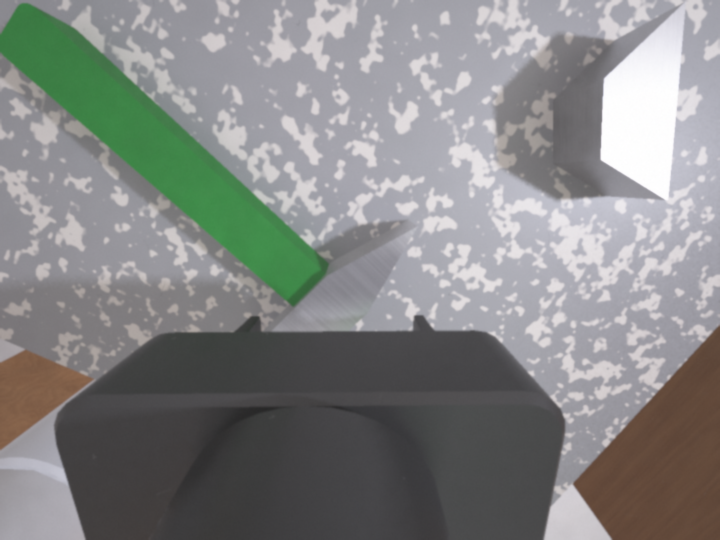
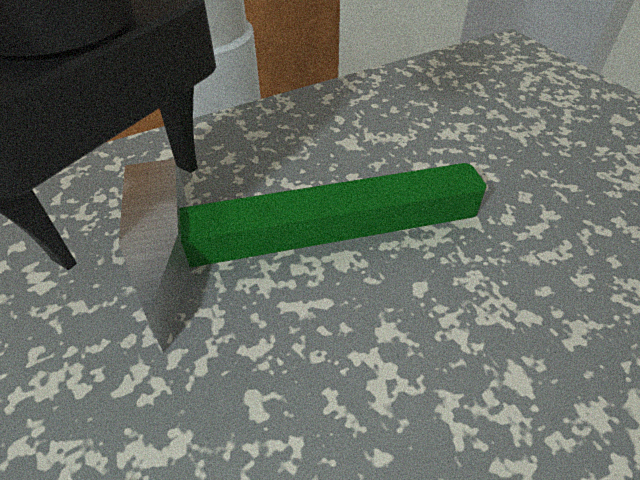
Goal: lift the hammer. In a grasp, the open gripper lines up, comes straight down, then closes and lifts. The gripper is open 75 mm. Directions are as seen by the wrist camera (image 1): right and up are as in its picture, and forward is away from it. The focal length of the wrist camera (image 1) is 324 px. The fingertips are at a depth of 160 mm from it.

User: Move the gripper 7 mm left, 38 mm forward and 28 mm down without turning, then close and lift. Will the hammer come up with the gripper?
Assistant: No.
